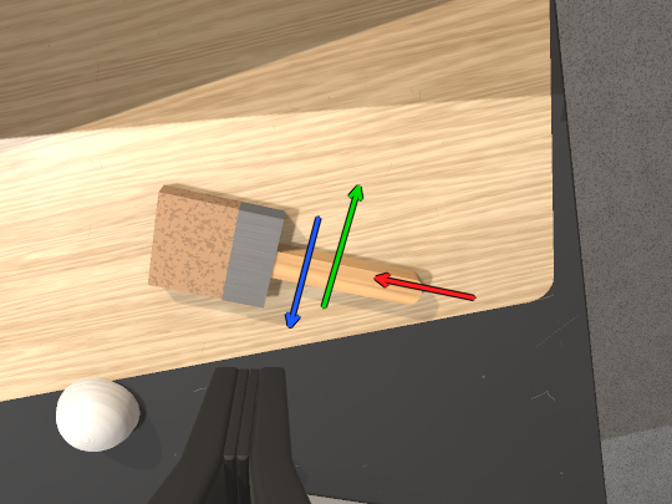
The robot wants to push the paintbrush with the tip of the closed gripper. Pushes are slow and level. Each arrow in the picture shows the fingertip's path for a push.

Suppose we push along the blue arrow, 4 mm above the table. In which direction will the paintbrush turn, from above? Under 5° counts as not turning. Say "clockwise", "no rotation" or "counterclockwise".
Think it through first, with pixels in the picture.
The push goes from (318, 218) to (290, 325).
In the picture, it goes mostly down.
The center of mass is at (260, 257).
The push's line passes right of the center of mass.
Pushing down, right of the center of mass, turns it clockwise.
Answer: clockwise
